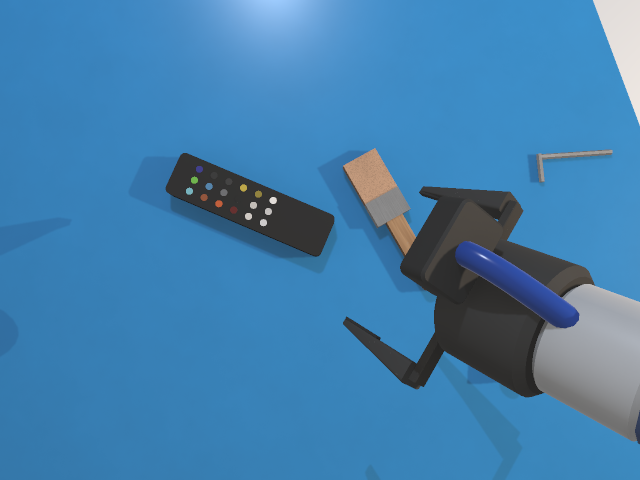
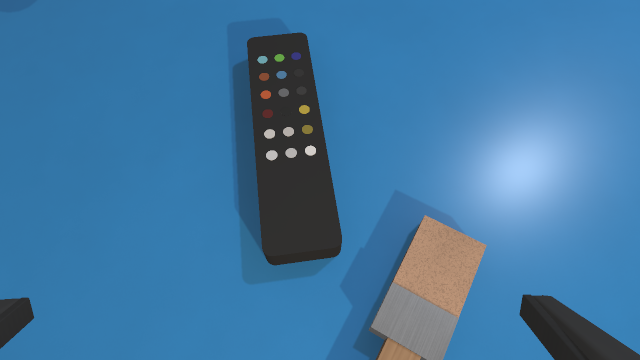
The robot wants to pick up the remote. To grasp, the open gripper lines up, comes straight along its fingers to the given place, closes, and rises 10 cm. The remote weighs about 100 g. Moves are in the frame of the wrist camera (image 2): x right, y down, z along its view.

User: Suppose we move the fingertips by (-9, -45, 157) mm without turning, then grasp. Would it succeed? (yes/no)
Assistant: yes

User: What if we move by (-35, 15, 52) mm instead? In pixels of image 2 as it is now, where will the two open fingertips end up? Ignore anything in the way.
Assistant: (39, 301) and (345, 299)

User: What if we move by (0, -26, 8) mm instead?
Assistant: (56, 188) and (503, 185)

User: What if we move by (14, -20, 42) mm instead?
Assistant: (167, 205) and (496, 203)

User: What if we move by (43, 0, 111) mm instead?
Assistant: (279, 236) and (494, 234)

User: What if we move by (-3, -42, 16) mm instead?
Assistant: (64, 128) and (476, 125)

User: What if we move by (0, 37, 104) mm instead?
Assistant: (189, 314) and (411, 313)

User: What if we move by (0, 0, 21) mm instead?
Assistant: (89, 282) and (480, 279)

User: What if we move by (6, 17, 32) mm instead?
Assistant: (130, 328) and (486, 326)
